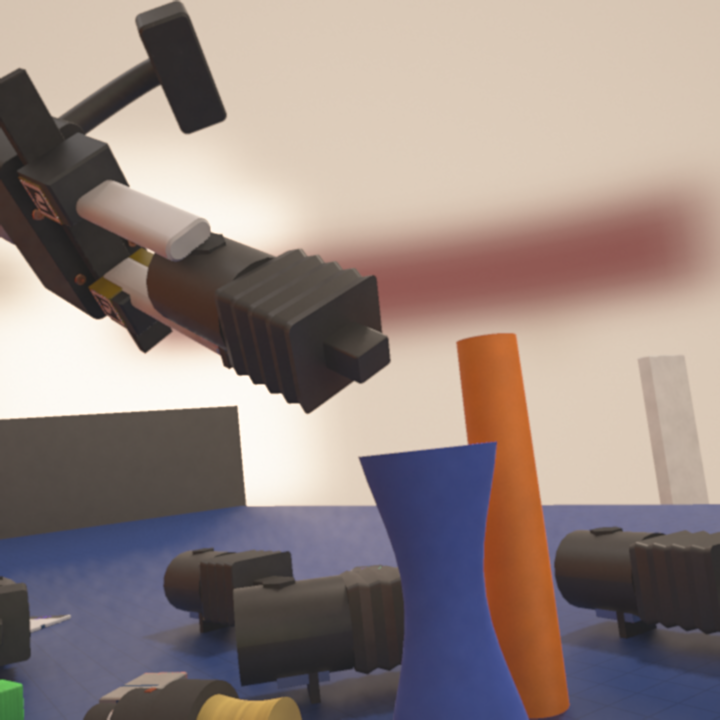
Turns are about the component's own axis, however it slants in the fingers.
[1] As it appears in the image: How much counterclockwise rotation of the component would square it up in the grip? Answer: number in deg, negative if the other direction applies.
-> +12
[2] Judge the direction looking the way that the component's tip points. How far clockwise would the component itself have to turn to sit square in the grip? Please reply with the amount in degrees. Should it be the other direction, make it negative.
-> +12
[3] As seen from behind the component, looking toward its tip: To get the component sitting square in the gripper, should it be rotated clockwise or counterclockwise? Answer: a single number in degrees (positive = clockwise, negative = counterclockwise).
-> +12
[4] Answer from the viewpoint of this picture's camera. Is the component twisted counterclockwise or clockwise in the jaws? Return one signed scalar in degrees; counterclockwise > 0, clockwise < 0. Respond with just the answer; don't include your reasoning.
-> -12
